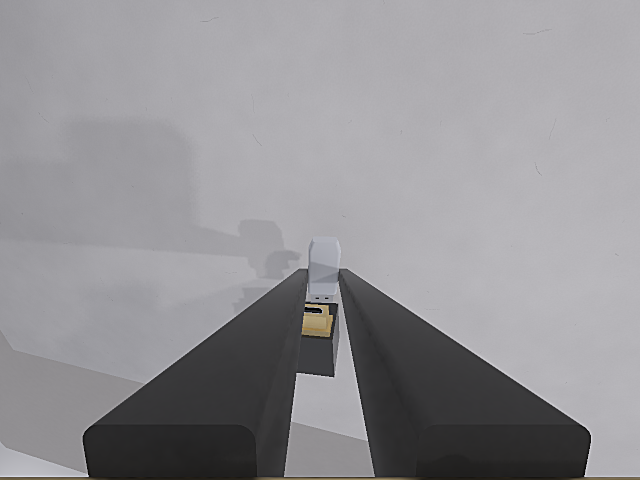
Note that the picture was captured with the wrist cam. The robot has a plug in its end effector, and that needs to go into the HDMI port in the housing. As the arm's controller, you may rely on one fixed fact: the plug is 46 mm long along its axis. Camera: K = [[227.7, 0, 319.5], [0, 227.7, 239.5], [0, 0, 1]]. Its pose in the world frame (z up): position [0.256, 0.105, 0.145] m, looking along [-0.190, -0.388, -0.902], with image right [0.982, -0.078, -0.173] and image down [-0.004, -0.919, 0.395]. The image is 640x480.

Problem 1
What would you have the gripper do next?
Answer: Swing the plug's back end 5° left and 9° away from the camera, pivoting on its leading end. Roll it 10° clockwise, as seen from its back end. Shift the plug 0.0071 m left and 0.0026 m away from the camera. Then slide it straight in.
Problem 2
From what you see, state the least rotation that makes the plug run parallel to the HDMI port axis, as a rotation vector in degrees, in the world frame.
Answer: [-7, 0, 7]
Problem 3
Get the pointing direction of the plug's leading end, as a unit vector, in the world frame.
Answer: [-0.14, -0.98, -0.13]
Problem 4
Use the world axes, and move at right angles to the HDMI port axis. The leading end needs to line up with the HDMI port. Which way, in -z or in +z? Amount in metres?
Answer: -z, 0.0008 m
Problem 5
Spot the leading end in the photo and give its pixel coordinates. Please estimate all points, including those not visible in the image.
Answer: [321, 300]
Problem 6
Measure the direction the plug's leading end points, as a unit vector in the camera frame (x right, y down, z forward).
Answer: [-0.04, 0.85, 0.52]
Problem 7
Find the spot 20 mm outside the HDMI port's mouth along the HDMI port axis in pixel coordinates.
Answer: [309, 285]
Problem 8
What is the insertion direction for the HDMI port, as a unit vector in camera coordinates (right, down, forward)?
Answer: [0.06, 0.92, 0.39]
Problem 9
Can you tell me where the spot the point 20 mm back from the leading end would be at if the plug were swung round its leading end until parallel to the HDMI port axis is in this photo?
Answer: [319, 273]
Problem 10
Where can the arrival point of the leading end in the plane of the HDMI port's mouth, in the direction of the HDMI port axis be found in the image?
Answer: [322, 311]
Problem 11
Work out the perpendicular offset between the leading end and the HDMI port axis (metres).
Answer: 0.0076 m
